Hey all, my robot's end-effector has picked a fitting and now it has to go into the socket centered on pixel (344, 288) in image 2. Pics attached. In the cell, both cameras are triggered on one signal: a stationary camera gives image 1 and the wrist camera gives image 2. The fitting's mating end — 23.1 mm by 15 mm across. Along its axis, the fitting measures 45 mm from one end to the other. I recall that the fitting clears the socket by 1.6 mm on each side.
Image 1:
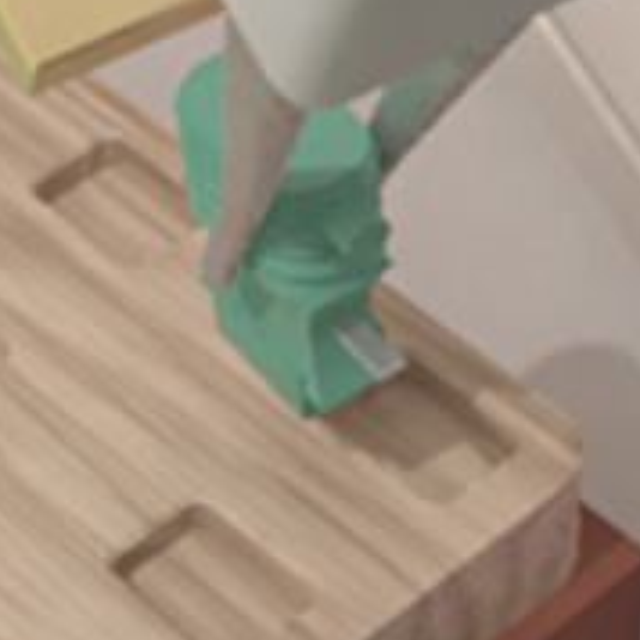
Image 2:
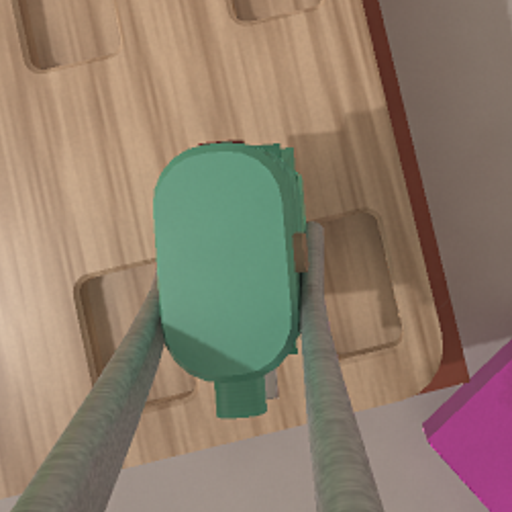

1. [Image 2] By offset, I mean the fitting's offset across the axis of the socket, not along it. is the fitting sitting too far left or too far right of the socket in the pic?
too far left

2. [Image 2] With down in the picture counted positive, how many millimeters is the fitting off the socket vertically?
-10.0 mm

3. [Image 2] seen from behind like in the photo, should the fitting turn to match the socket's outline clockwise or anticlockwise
anticlockwise

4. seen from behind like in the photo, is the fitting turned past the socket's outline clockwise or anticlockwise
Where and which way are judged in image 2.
clockwise

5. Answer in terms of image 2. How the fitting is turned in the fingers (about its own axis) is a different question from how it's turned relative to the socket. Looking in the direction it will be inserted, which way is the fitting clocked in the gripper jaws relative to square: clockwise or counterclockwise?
Counterclockwise

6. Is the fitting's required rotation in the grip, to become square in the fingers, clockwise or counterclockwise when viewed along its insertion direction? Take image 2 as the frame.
Clockwise

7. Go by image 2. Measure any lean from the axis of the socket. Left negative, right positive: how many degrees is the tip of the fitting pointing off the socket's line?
2°

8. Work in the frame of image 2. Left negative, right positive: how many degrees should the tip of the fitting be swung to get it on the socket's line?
-2°

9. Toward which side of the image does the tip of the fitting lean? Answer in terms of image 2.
Right
